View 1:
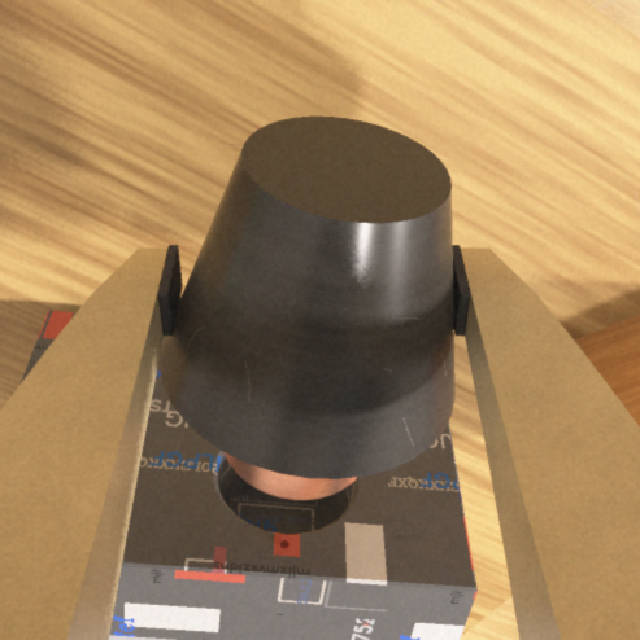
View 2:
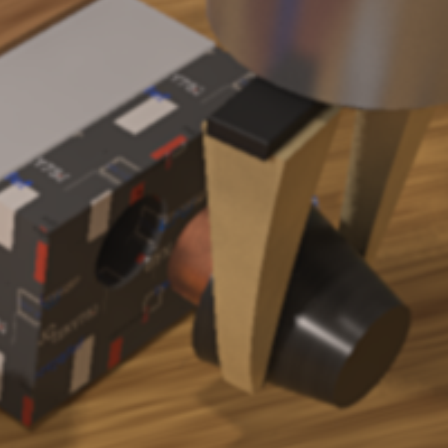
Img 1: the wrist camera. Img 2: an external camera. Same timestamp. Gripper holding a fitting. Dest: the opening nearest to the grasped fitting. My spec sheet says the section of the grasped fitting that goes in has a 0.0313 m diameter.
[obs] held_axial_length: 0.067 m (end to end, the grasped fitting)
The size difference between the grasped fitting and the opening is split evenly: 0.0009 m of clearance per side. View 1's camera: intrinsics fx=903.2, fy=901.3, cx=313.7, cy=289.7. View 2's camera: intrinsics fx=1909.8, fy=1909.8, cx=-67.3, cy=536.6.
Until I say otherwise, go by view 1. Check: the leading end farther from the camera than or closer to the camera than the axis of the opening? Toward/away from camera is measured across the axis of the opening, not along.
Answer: Closer

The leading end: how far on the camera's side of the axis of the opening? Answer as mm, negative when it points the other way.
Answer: +14.3
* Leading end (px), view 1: [294, 444]
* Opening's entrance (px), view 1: [286, 475]
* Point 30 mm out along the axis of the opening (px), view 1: [300, 383]
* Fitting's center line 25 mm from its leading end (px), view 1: [311, 355]
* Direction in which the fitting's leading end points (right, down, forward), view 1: [-0.14, 0.79, 0.59]
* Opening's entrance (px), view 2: [131, 242]
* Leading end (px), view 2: [200, 245]
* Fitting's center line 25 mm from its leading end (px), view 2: [261, 285]
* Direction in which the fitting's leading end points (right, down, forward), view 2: [-0.69, -0.56, 0.46]
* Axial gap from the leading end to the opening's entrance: 25.7 mm
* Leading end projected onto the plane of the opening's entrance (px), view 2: [137, 206]
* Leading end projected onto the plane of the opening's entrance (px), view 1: [282, 523]
